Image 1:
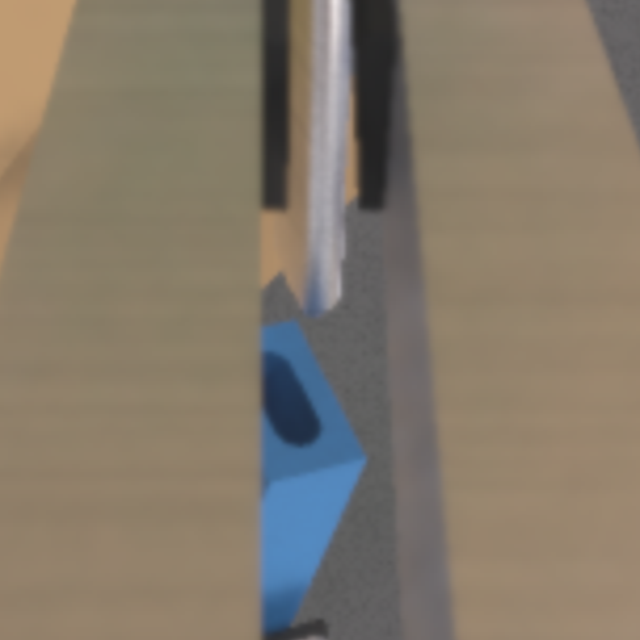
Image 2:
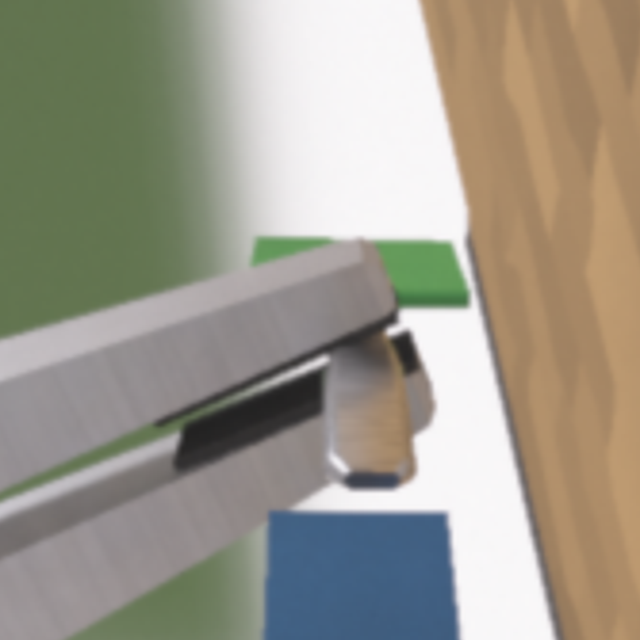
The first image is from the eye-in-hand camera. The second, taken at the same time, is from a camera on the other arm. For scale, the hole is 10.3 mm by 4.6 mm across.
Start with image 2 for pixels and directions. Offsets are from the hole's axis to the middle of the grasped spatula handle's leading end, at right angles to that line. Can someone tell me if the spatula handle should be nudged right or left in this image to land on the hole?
It should be nudged left.
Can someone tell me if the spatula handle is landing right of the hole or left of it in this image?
It's landing right of it.
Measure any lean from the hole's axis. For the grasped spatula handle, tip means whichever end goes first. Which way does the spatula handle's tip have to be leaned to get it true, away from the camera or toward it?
Away
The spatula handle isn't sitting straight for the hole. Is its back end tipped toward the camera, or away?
Away
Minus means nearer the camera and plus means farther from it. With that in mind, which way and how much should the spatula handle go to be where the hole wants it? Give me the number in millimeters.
-0.8 mm
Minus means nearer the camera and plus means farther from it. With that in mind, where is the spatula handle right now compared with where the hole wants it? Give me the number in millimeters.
+0.8 mm
